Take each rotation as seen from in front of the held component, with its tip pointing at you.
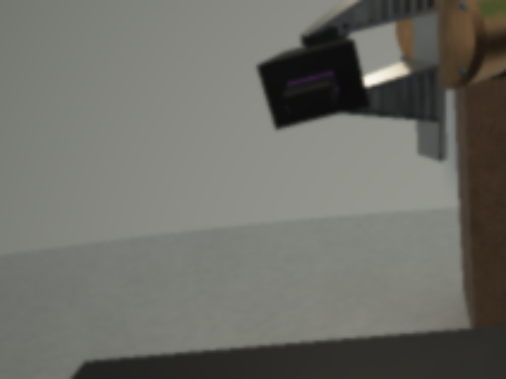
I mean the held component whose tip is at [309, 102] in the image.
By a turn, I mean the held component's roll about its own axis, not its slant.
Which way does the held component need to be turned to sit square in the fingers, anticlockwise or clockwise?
Clockwise
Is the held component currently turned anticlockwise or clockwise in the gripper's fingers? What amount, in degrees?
9.4 deg anticlockwise
